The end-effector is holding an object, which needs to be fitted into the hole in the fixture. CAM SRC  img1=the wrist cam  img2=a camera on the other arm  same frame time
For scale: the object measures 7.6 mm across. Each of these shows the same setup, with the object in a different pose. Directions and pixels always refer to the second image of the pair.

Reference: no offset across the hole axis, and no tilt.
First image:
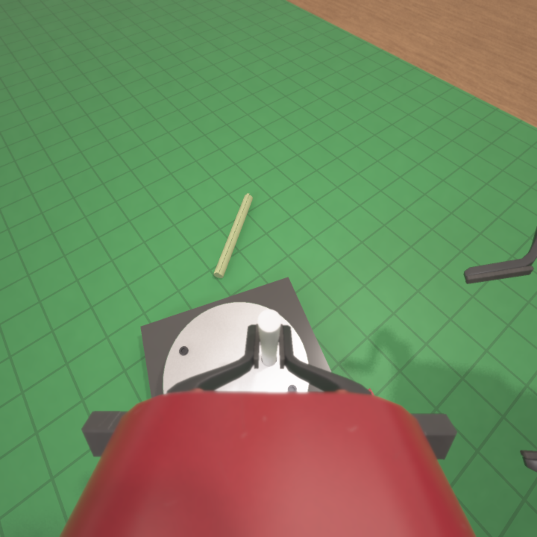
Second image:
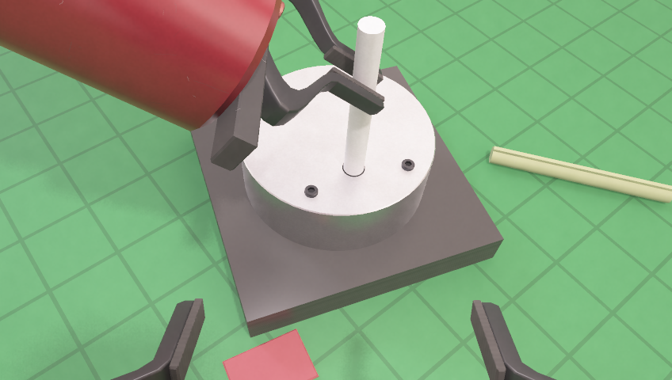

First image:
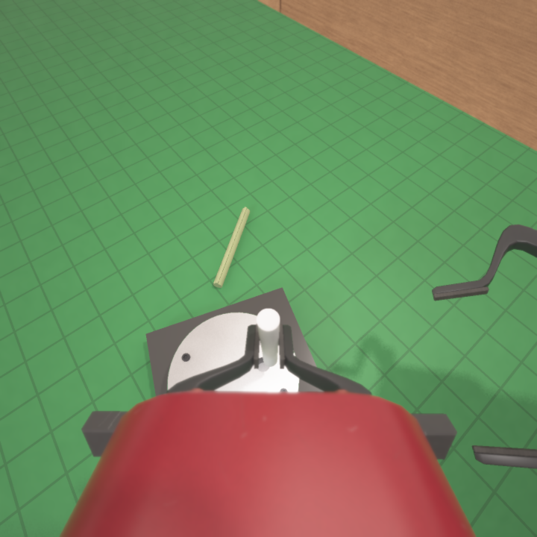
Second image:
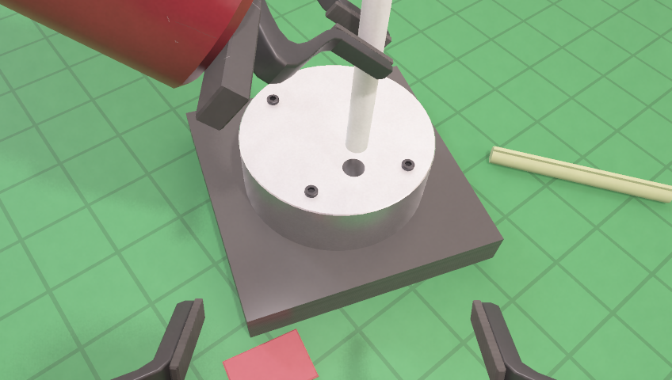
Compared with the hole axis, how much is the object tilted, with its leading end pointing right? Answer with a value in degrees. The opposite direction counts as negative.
-1
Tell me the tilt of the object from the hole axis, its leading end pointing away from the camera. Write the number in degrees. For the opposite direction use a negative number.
-1

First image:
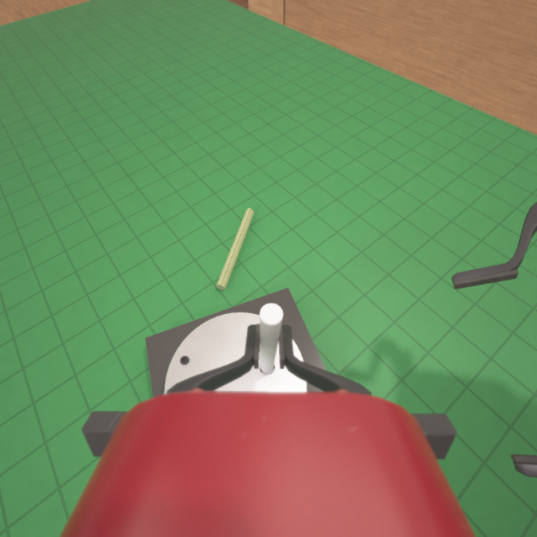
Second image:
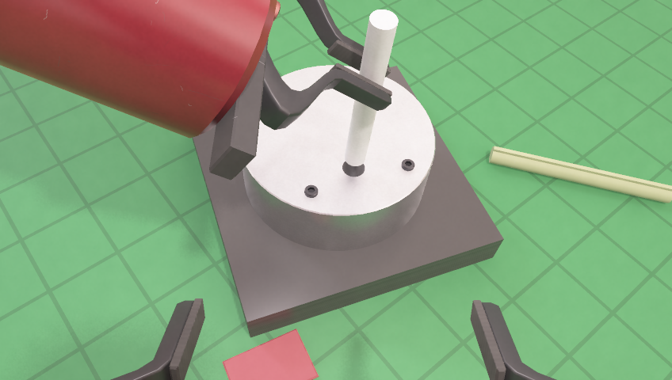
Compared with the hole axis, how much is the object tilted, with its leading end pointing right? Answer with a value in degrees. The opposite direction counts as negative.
-3
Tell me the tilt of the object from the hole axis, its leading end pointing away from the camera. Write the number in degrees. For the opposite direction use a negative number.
4
